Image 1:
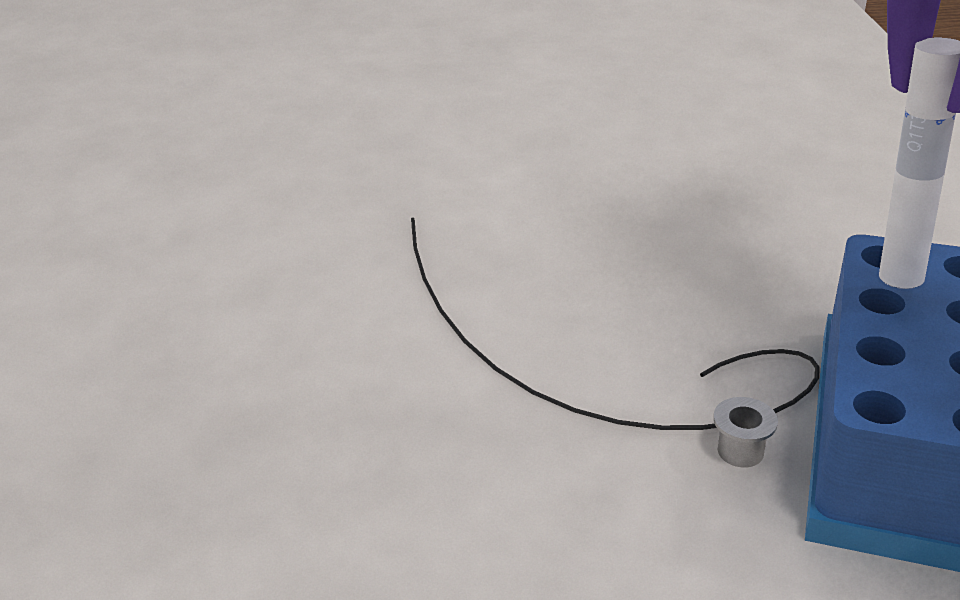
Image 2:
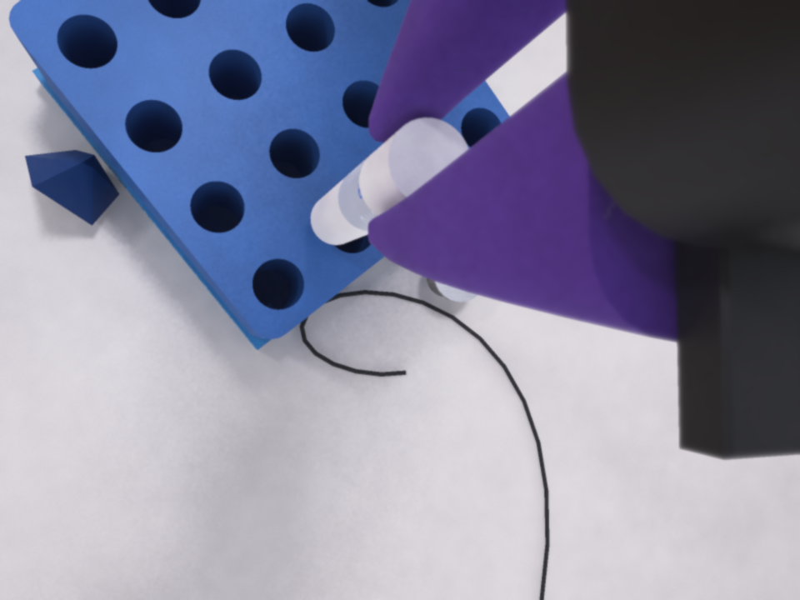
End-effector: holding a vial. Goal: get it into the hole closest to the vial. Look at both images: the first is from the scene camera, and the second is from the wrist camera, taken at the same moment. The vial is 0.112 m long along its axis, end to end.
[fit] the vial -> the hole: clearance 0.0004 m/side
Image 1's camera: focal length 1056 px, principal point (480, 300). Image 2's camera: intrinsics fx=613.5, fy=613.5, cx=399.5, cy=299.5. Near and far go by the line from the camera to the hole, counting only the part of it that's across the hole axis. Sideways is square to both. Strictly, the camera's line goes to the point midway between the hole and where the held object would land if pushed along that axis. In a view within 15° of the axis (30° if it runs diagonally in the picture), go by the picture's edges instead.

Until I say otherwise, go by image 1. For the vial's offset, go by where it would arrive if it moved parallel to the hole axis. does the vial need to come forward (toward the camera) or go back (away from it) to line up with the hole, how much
forward, 6.8 mm
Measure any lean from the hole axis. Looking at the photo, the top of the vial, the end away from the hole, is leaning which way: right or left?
left
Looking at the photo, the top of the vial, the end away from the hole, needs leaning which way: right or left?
right
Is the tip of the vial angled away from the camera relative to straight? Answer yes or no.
no
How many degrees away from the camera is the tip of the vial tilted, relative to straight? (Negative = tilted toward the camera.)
-2°
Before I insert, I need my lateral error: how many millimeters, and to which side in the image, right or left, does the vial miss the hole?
6.1 mm, right
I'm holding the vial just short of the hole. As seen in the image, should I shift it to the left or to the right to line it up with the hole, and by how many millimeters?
To the left, 6.1 mm
